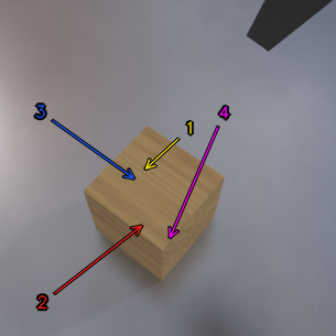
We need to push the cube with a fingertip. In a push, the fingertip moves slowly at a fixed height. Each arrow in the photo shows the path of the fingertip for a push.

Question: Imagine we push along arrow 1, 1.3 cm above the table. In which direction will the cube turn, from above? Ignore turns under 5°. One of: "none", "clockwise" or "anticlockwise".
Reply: anticlockwise
